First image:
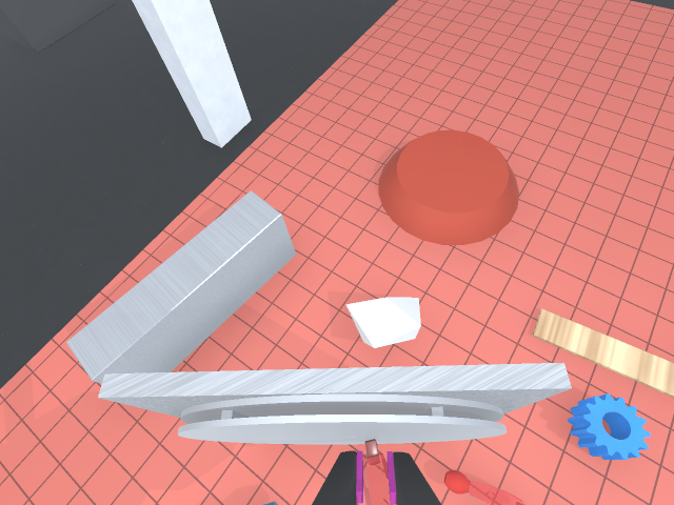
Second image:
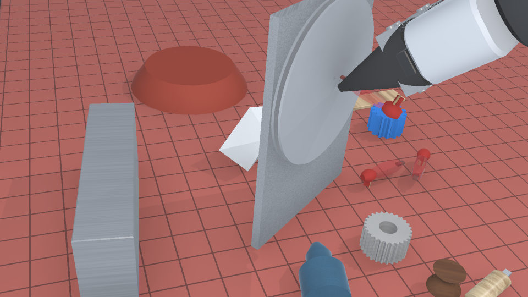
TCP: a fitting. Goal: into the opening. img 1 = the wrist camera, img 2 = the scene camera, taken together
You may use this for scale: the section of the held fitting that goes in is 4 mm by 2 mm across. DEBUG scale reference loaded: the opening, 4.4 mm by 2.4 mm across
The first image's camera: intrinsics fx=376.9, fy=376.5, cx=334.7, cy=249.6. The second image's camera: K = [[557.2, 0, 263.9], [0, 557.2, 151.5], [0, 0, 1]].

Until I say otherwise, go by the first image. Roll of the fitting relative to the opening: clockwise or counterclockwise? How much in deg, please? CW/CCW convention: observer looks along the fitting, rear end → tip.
Hard to tell from this view: somewhere between 40.0° clockwise and 1.0° counterclockwise. I'd look again from closer, or from another side.

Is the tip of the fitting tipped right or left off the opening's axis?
Left

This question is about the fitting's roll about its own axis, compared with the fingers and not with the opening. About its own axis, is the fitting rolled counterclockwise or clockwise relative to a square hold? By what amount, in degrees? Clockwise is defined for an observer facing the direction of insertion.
Can't tell exactly from this view: somewhere between 41.0° clockwise and 0.0°. A closer look or another angle would help.

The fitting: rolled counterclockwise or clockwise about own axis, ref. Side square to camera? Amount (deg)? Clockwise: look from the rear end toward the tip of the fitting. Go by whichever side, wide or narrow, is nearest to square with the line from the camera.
Can't tell exactly from this view: somewhere between 42.0° clockwise and 2.0° counterclockwise. A closer look or another angle would help.

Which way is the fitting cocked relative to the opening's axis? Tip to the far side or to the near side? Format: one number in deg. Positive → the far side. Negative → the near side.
-18.8

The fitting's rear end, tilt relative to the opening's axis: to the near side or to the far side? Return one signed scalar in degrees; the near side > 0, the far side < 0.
-18.8
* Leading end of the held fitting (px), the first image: (370, 440)
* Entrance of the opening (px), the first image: (355, 436)
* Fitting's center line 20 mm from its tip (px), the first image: (380, 501)
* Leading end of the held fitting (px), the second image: (341, 76)
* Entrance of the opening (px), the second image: (335, 77)
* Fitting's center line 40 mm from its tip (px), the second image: (392, 110)
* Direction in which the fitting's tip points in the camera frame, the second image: [-0.81, -0.57, 0.15]
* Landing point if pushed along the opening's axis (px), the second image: (339, 75)
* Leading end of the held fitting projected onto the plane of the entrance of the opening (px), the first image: (370, 436)

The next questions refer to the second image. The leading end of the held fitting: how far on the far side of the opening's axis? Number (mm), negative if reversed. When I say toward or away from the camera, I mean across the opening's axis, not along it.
4.9

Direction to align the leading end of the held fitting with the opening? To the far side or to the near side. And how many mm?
Near side, 4.9 mm

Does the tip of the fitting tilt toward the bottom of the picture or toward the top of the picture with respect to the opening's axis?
Up
